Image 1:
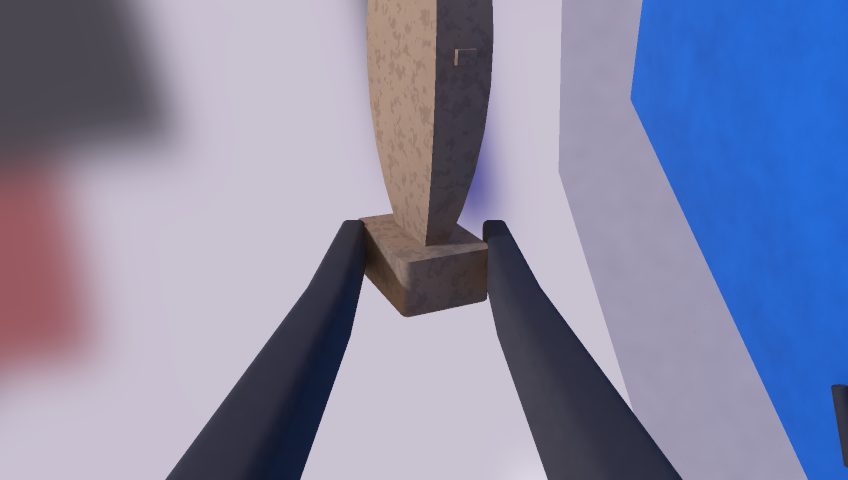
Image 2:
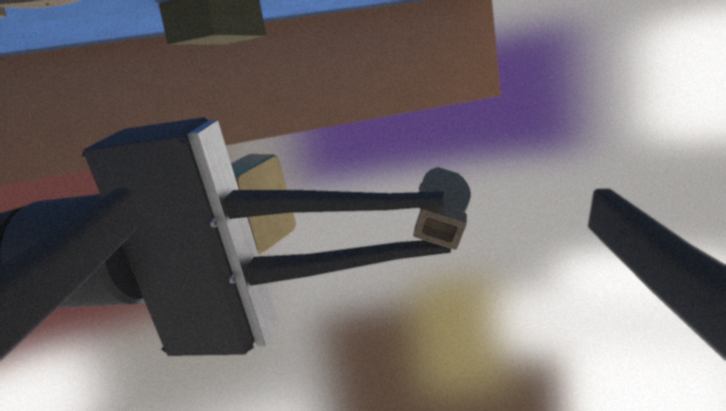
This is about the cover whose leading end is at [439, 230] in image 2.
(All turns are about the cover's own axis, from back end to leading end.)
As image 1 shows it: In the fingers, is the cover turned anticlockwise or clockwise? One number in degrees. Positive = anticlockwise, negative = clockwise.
+25
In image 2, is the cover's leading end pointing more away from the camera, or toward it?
toward
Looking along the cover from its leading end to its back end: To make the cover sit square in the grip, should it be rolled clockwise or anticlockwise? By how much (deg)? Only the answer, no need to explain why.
anticlockwise, 25°
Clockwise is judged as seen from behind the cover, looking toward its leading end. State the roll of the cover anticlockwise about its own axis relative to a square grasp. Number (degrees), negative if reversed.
+25
